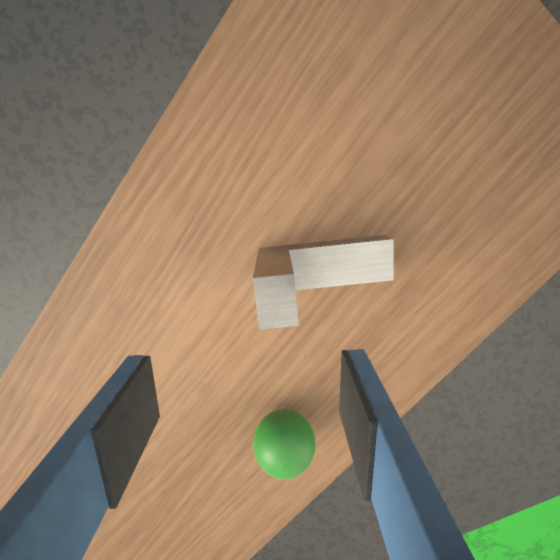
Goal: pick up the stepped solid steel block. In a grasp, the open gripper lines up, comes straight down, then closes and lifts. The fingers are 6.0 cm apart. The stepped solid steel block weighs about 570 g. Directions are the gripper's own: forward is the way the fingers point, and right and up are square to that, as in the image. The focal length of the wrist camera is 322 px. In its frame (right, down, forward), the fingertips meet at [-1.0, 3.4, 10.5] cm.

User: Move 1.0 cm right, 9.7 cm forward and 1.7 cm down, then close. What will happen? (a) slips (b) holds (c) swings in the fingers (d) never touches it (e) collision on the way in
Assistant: b

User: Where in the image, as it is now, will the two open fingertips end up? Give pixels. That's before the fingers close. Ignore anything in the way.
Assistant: [229, 314] and [324, 312]

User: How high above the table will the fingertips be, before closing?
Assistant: 3.5 cm
